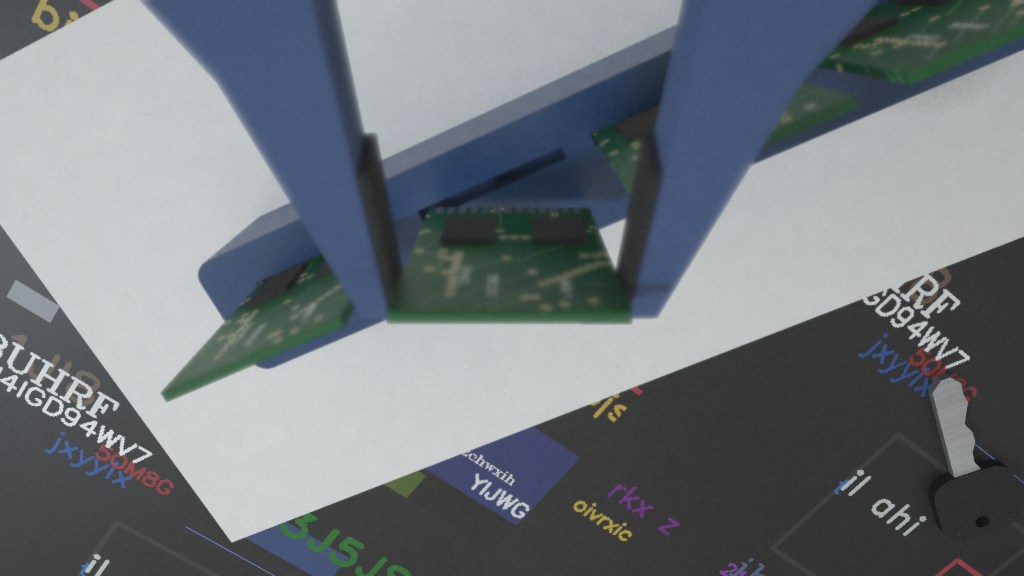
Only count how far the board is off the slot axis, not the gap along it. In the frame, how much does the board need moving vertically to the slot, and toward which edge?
3.5 mm, toward the top edge
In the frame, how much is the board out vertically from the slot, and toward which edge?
3.5 mm, toward the bottom edge
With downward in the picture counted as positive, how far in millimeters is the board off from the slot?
+3.5 mm
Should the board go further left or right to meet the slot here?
left
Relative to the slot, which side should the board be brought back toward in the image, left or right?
Left
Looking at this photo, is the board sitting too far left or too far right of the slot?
It's sitting too far right.
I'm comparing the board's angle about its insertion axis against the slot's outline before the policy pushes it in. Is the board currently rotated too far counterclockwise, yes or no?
No.
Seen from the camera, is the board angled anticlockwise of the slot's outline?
No
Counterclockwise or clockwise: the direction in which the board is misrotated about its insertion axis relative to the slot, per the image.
clockwise
